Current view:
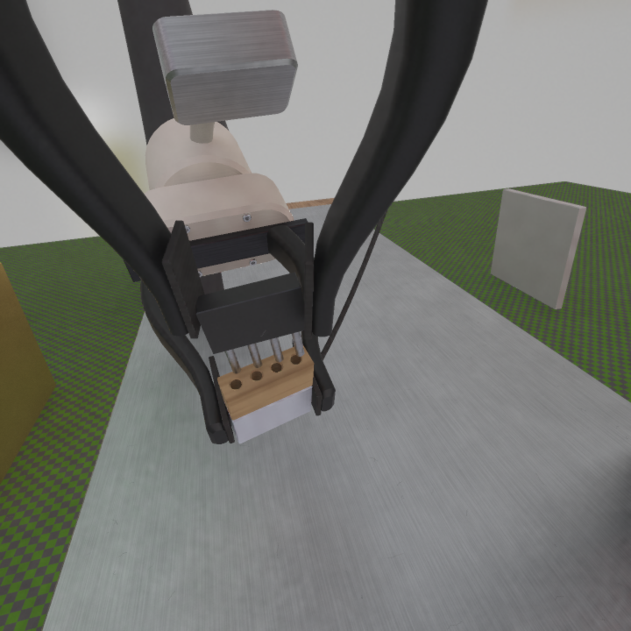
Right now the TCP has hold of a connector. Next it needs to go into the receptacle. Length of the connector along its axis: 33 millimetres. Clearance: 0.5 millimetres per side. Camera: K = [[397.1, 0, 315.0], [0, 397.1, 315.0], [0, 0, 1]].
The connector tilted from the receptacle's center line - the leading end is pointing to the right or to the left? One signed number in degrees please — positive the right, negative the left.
8
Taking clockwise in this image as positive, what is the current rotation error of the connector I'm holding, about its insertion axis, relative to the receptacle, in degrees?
+13°
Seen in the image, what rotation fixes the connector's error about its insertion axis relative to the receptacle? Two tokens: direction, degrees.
anticlockwise 13
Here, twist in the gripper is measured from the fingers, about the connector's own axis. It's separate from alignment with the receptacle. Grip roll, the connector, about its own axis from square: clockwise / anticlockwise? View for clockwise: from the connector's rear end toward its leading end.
Anticlockwise
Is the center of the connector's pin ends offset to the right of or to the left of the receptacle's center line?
Right
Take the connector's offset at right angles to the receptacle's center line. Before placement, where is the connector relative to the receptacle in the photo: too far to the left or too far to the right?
It's too far to the right.
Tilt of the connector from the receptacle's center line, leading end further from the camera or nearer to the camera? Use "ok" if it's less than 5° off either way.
Nearer
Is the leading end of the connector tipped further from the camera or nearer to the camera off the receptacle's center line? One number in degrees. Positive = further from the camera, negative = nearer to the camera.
-11
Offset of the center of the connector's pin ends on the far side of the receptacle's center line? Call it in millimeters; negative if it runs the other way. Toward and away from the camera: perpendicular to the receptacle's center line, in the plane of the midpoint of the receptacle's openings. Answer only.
2
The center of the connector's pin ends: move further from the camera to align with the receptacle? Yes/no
No
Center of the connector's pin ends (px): (268, 361)
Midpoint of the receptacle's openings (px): (266, 371)
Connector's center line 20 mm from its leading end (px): (256, 322)
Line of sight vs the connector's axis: 44°
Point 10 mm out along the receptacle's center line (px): (264, 356)
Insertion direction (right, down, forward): [-0.04, 0.62, 0.78]
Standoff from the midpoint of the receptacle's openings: 2 mm
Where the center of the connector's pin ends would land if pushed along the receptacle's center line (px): (269, 365)
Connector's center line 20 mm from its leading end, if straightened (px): (265, 329)
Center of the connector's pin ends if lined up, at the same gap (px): (266, 367)
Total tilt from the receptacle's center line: 14°
